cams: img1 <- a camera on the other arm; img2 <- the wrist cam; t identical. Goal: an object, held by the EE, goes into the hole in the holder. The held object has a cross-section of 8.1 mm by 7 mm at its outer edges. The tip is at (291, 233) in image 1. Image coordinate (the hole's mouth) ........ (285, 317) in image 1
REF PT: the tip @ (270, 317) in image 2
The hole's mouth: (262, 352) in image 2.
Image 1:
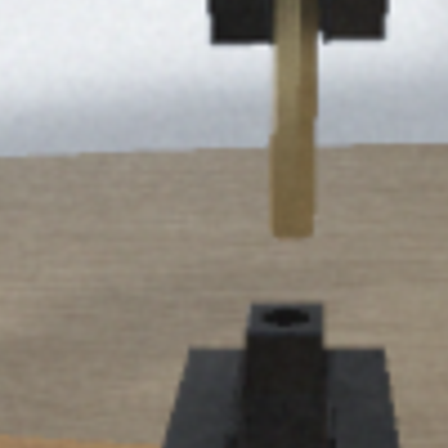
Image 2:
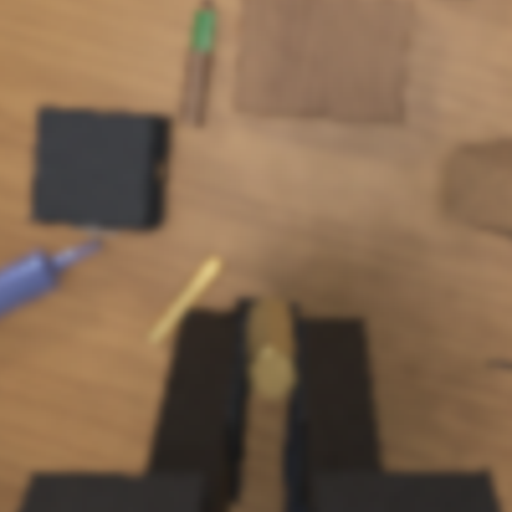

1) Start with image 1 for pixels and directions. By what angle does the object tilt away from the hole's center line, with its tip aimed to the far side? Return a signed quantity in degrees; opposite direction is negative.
3
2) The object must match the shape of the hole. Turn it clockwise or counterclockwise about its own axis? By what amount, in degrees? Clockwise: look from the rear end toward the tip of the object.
Can't tell exactly from this view: probably between 26 degrees clockwise and 3 degrees counterclockwise. I'd look again from closer, or from another side.
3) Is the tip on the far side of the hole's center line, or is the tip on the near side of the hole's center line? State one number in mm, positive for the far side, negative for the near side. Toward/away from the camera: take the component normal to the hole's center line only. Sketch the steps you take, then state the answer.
Tip at (291, 233), hole at (285, 317)
Gap along the axis ≈ 11.7 mm
Pushed straight in, it lands at (292, 298)
Its miss has a component of 18.5 px to the far side
Scale that way ≈ 2.12 px/mm
Offset = 18.5 / 2.12 = 8.7 mm
=> 8.7
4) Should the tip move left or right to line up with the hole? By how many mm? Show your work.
Tip at (291, 233), hole at (285, 317)
Gap along the axis ≈ 11.7 mm
Pushed straight in, it lands at (292, 298)
Its miss has a component of 6.2 px right
Scale that way ≈ 5.93 px/mm
Offset = 6.2 / 5.93 = 1.0 mm
=> Left, 1.0 mm
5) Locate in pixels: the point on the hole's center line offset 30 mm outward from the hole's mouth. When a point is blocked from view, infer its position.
(284, 137)
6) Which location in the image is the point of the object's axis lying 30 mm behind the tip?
(294, 58)
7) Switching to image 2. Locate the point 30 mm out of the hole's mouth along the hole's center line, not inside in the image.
(259, 384)
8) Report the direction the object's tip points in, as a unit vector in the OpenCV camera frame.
[-0.04, -0.14, 0.99]
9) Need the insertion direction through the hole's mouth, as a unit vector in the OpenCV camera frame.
[-0.02, -0.09, 1.00]
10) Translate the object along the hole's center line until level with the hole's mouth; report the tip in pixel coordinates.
(271, 308)
